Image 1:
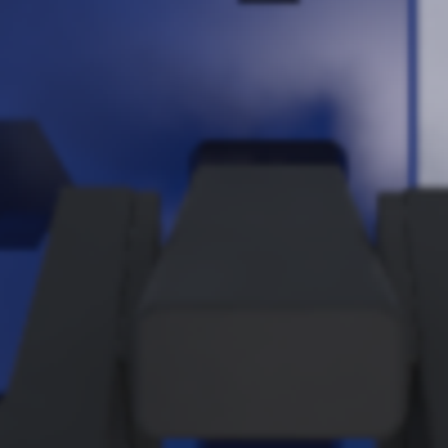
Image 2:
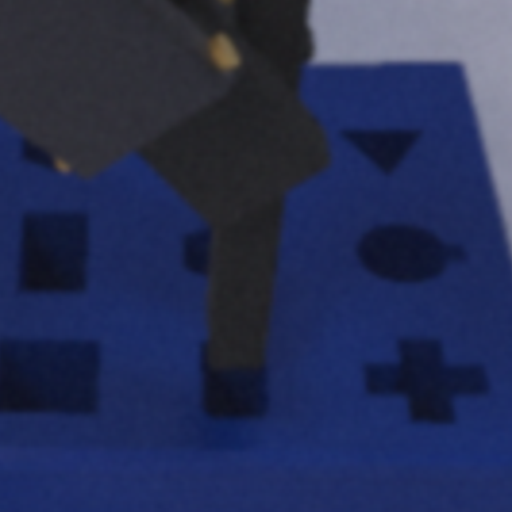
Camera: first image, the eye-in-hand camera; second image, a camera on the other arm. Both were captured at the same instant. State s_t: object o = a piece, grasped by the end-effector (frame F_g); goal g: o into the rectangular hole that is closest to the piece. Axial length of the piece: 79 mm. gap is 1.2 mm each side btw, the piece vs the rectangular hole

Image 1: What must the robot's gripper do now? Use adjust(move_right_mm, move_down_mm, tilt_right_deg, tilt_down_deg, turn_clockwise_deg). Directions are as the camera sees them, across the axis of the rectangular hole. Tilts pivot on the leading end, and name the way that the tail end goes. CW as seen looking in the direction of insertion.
adjust(0.0, -0.8, 0, 0, 0)
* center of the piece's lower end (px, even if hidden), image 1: (268, 203)
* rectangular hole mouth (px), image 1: (268, 184)
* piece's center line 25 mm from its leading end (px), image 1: (268, 238)
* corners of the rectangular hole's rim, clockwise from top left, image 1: (188, 139), (349, 139), (349, 230), (188, 230)
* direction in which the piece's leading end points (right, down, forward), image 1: [0.00, -0.07, 1.00]
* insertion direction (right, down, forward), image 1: [0.00, -0.07, 1.00]
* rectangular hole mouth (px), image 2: (234, 377)
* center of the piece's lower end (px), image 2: (234, 334)
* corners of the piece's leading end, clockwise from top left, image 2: (208, 301), (255, 301), (261, 369), (212, 369)
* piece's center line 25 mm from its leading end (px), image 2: (245, 229)
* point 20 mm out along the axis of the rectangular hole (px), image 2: (242, 300)
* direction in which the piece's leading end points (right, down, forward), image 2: [0.05, 0.65, 0.76]
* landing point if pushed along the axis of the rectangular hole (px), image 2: (229, 377)
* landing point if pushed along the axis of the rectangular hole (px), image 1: (268, 190)
